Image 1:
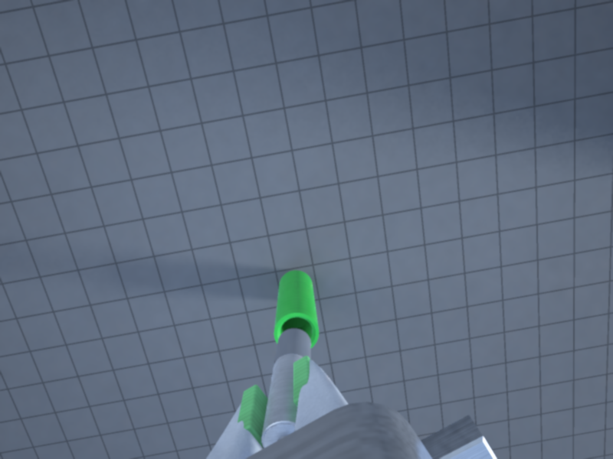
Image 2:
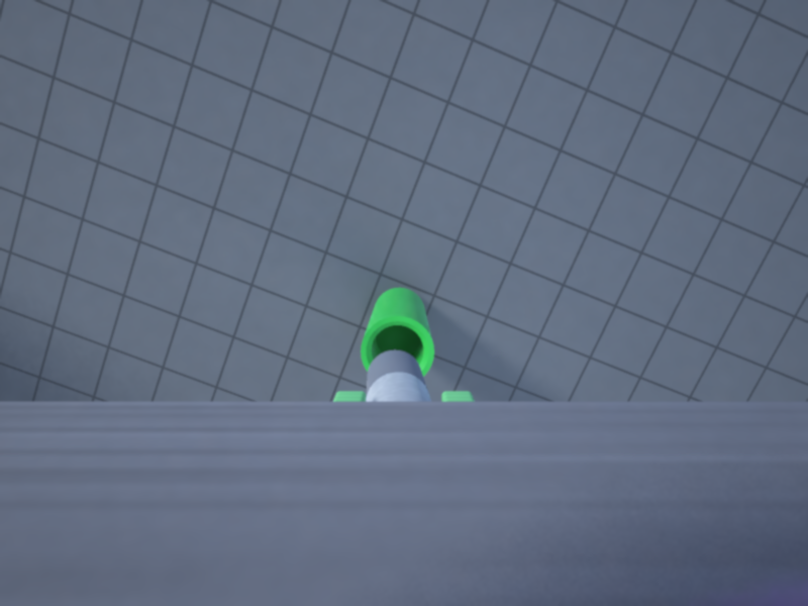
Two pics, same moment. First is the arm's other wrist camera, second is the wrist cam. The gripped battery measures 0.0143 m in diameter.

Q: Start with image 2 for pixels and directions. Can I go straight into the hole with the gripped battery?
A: Not yet. Swing the gripped battery's rear end 3.7° to the left, pivoting on its tip. Shift the gripped battery 2.9 mm toward the viewer. Then guide it straight in.
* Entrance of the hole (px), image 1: (296, 333)
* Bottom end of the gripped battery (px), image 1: (294, 342)
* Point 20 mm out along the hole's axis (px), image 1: (296, 358)
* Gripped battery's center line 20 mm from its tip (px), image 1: (291, 373)
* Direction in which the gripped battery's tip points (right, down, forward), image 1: [0.02, -0.26, 0.96]
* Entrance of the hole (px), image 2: (397, 352)
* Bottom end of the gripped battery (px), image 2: (394, 376)
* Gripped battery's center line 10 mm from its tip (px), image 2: (396, 389)
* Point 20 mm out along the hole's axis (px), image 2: (396, 375)
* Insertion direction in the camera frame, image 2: [0.00, -0.17, 0.98]
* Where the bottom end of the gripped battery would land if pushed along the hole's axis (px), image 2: (395, 361)
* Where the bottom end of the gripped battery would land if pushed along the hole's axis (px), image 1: (294, 328)

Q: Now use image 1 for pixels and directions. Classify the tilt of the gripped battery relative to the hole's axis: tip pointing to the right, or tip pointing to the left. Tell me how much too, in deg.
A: 3.0° right

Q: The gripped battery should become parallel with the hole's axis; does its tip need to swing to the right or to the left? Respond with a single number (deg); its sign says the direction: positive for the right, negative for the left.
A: -3.0
